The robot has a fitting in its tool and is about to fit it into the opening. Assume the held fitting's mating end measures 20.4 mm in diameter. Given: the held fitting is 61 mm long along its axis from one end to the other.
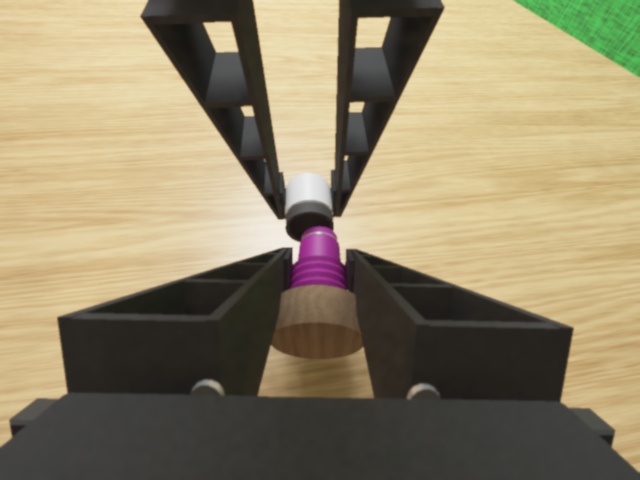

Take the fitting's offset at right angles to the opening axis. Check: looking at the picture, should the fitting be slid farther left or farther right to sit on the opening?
Farther left
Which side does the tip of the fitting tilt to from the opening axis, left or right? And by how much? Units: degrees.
Right, 4 degrees
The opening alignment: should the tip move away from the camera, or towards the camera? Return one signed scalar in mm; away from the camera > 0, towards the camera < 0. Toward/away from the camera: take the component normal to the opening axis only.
-4.3
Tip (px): (319,238)
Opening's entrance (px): (309,228)
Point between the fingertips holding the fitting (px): (319,262)
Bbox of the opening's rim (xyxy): [289, 214, 330, 241]
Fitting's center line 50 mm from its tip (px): (317,320)
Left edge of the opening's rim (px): (289,229)
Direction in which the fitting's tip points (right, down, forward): [0.01, -0.77, 0.63]
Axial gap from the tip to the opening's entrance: 3.7 mm
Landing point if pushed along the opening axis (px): (319,233)
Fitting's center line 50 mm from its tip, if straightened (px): (325,320)
